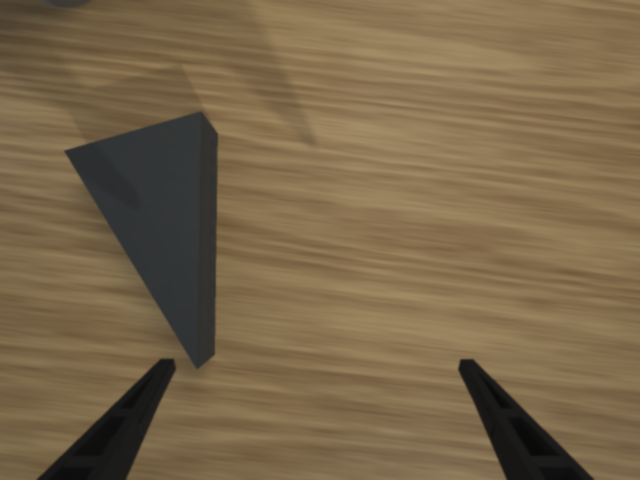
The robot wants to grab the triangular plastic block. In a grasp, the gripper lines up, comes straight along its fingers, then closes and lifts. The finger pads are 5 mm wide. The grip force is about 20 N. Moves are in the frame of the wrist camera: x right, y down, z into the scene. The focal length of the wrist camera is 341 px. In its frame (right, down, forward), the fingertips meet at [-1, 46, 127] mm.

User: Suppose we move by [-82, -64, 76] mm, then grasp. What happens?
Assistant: It's held firmly, and lifts cleanly.

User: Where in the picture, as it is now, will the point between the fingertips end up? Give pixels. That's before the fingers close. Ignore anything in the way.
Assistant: [180, 210]

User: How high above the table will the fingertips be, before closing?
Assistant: 10 mm
